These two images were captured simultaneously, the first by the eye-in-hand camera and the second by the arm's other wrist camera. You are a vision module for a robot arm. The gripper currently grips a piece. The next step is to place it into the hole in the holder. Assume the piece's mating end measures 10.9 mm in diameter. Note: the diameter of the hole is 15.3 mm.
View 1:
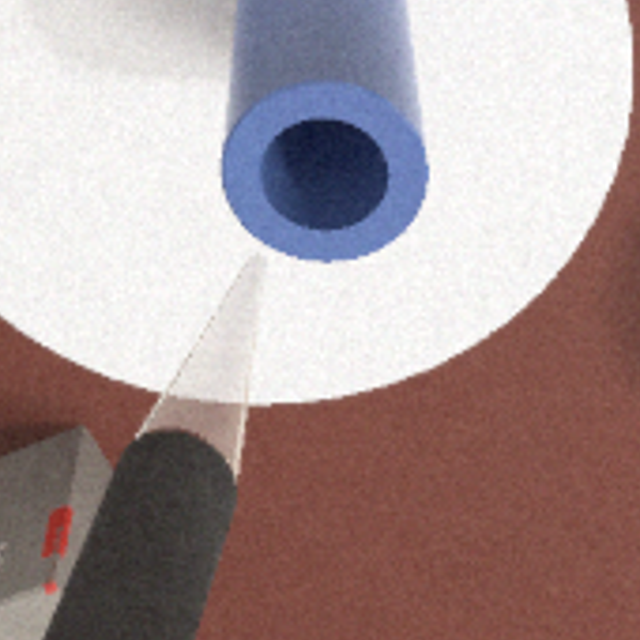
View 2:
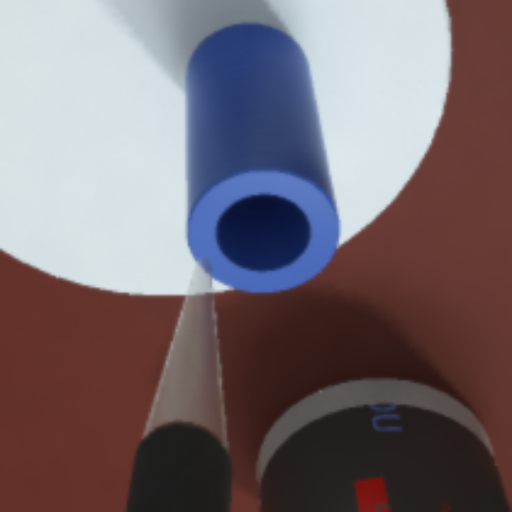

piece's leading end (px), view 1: [258, 260]
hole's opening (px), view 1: [324, 175]
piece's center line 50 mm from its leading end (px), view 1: [147, 565]
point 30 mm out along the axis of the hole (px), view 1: [325, 330]
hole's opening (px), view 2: [263, 233]
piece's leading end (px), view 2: [203, 265]
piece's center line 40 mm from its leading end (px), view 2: [182, 473]
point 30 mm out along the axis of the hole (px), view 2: [278, 391]
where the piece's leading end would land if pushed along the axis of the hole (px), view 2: [202, 224]
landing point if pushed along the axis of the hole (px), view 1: [260, 219]
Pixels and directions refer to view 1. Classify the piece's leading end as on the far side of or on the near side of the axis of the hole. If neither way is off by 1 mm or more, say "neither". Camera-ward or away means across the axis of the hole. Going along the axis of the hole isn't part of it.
far side
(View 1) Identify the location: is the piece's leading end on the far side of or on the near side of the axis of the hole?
far side
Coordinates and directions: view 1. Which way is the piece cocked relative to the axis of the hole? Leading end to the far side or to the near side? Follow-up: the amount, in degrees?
far side, 1.9°
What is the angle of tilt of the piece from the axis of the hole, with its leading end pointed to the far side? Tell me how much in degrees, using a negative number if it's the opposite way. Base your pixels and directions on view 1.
1.9
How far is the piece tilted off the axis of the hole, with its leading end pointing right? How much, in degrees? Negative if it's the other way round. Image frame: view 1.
9.3
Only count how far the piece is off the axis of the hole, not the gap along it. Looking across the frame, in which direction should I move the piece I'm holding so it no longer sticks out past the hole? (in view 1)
To the right.
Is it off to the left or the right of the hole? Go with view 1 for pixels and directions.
left
